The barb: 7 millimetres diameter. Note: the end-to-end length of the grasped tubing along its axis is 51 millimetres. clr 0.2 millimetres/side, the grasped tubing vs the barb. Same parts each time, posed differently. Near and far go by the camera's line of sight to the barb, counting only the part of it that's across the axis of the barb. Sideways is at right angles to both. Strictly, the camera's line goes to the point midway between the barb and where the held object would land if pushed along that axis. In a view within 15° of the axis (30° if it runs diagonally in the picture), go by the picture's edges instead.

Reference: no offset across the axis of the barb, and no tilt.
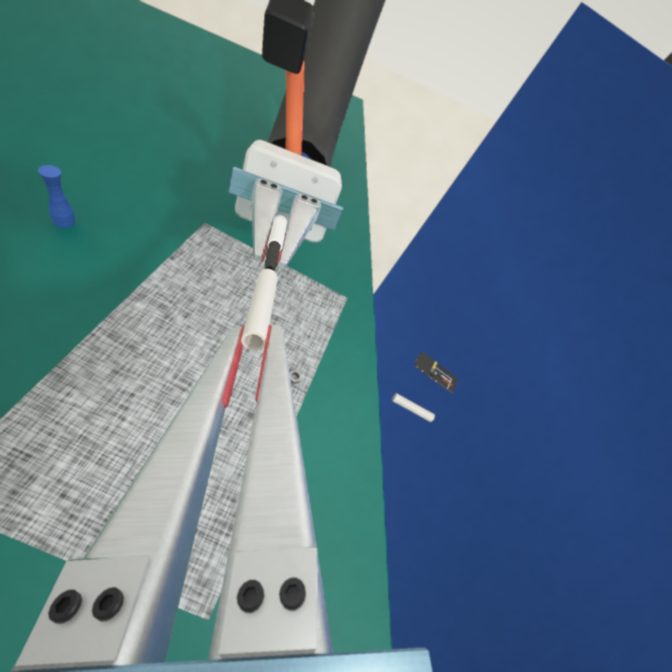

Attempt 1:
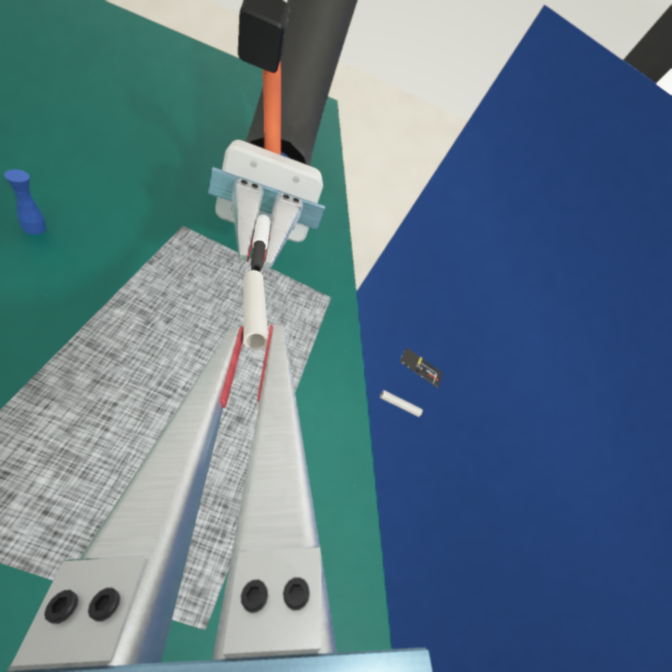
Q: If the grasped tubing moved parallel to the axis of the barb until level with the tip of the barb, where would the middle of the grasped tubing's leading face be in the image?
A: x=254, y=271
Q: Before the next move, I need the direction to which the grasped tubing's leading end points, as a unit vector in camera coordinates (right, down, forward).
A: [-0.20, -0.60, 0.78]

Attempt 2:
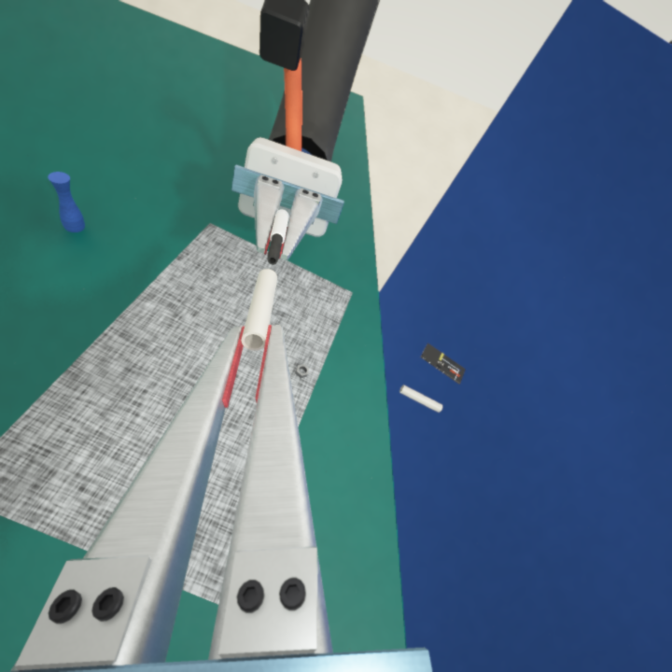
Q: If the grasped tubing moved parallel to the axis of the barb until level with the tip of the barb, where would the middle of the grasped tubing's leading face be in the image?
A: x=271, y=262
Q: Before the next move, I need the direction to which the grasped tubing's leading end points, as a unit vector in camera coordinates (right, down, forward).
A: [-0.04, -0.61, 0.79]

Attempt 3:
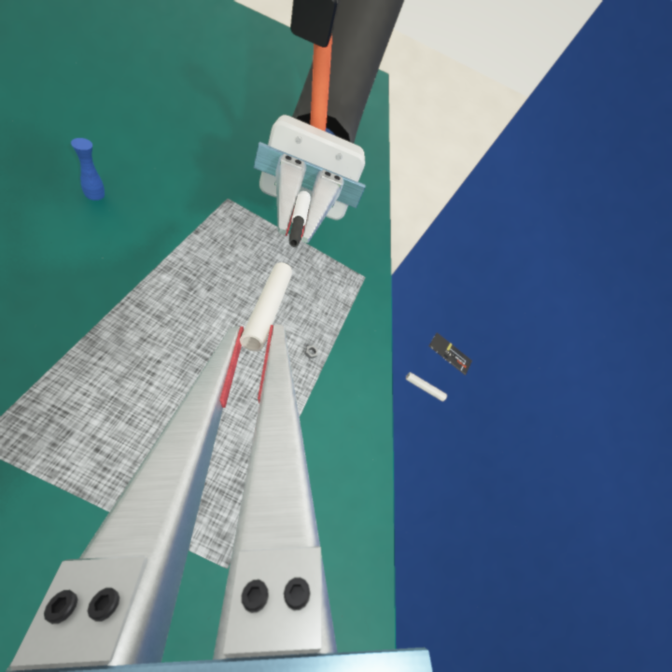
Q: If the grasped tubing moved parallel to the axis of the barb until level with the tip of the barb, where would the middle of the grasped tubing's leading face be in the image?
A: x=288, y=246
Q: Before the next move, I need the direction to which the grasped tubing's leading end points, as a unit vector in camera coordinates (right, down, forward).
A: [0.14, -0.68, 0.72]

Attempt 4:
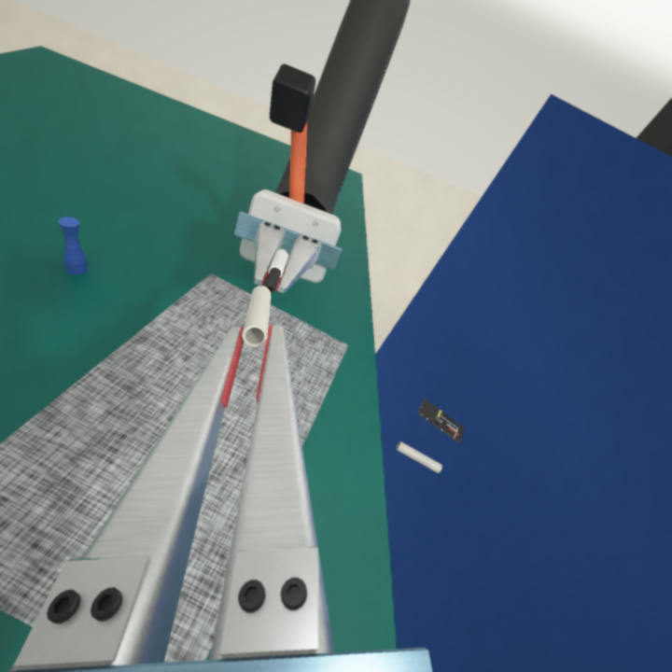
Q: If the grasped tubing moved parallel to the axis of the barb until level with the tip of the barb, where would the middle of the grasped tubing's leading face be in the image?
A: x=263, y=290
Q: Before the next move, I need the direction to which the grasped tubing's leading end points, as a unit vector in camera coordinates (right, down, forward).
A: [-0.14, -0.41, 0.90]

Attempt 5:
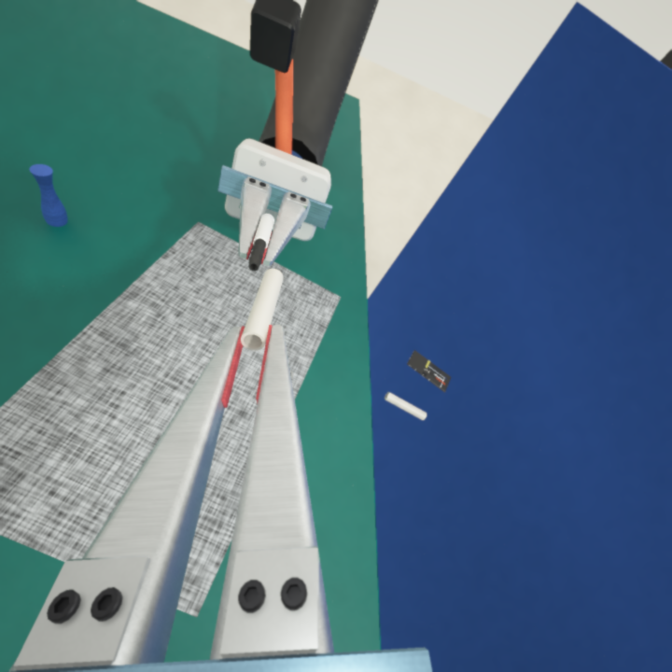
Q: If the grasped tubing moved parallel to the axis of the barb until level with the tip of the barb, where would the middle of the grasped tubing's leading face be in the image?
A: x=275, y=266
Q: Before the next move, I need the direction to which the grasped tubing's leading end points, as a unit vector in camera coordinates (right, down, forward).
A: [0.03, -0.62, 0.78]

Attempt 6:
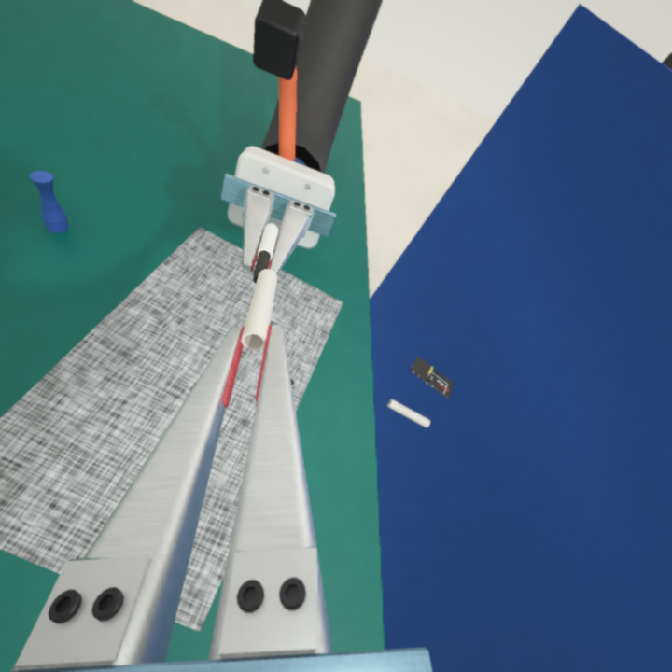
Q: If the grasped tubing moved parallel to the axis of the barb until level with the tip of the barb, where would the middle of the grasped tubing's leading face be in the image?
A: x=268, y=274
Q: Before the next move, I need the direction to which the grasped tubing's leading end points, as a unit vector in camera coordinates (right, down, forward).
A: [-0.04, -0.62, 0.79]

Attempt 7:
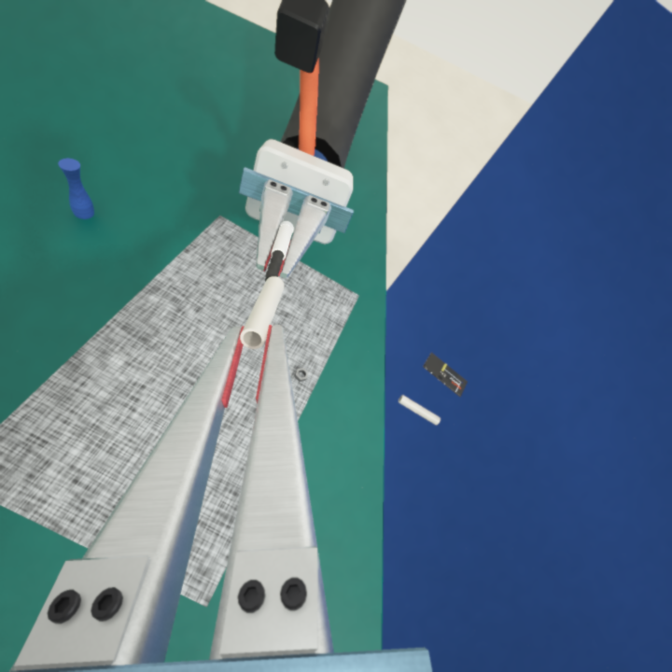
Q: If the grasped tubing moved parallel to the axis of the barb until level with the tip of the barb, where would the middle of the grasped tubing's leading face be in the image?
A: x=276, y=279
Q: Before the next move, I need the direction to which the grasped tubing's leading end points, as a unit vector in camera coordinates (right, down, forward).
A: [0.03, -0.52, 0.85]
